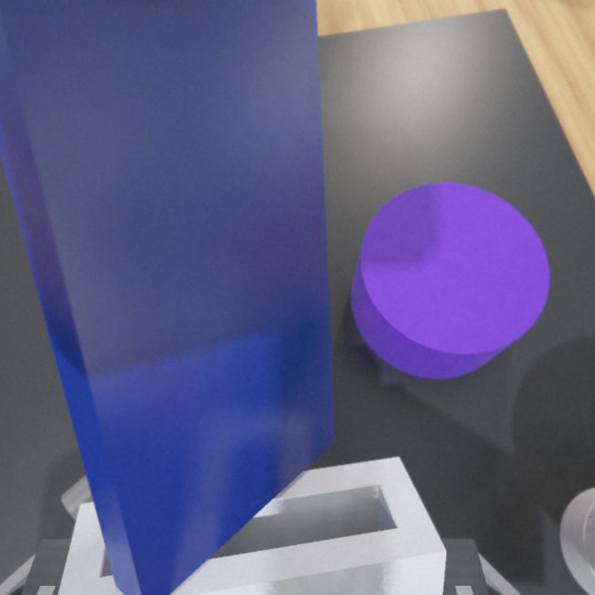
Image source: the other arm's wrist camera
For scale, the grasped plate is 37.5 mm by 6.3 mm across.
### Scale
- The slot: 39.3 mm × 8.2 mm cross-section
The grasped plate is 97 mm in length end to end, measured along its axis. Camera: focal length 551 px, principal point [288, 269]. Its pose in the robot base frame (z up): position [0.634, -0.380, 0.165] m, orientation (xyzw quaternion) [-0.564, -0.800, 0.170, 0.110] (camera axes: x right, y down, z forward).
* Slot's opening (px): [251, 526]
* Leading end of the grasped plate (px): [240, 505]
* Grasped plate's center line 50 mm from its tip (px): [194, 158]
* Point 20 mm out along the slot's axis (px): [240, 406]
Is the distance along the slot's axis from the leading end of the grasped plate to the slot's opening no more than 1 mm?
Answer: Yes
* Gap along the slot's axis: 0.6 mm
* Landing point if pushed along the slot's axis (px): [240, 508]
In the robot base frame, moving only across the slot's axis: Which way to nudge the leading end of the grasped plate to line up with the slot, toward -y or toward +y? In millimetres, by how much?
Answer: +y, 2.4 mm
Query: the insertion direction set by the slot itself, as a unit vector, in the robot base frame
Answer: [0.65, 0.27, -0.71]
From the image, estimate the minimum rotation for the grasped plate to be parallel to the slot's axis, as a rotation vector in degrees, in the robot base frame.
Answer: [-1, -1, -1]
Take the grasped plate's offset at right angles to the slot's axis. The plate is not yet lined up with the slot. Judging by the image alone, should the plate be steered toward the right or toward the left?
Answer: Toward the right
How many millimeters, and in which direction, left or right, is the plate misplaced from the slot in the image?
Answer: 1.2 mm, left
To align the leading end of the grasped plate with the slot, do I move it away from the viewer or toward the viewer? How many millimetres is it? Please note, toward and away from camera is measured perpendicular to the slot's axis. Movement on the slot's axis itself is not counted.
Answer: Toward, 3.5 mm
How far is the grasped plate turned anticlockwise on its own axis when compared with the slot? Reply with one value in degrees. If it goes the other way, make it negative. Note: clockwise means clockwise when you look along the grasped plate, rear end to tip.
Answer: 40
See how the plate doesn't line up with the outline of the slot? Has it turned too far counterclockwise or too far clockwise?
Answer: counterclockwise
